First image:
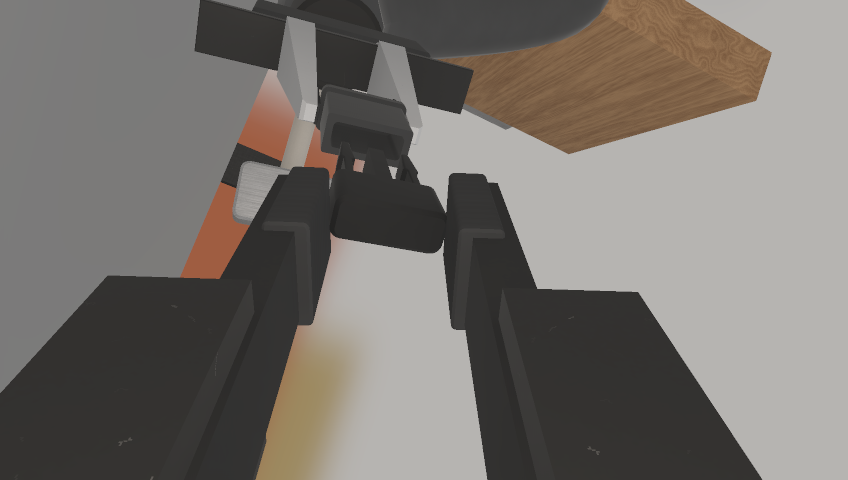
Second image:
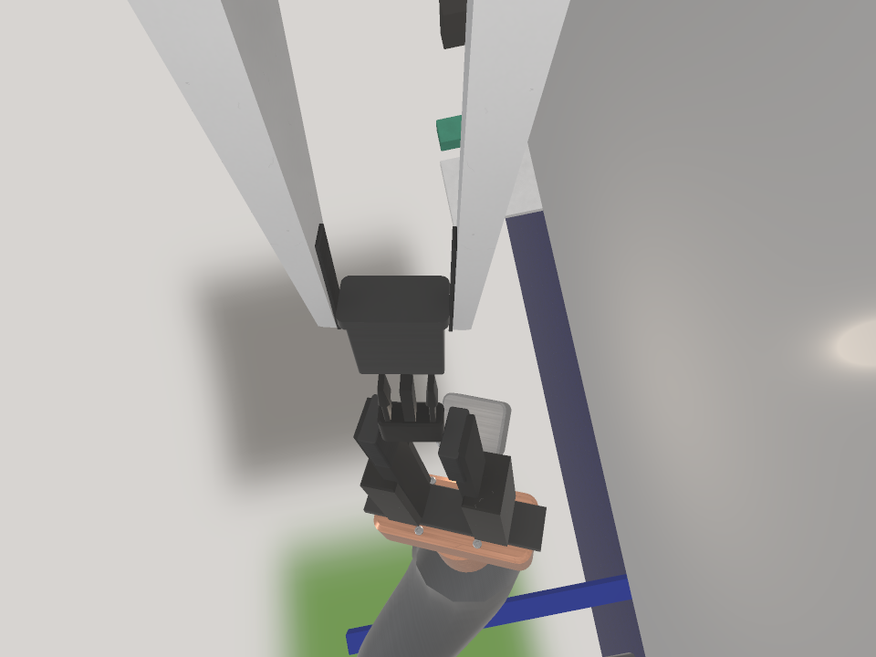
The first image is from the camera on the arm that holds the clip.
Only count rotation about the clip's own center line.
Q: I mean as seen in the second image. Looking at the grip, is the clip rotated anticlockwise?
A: yes
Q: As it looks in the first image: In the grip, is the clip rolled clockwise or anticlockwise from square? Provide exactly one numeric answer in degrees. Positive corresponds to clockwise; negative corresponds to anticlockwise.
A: +13
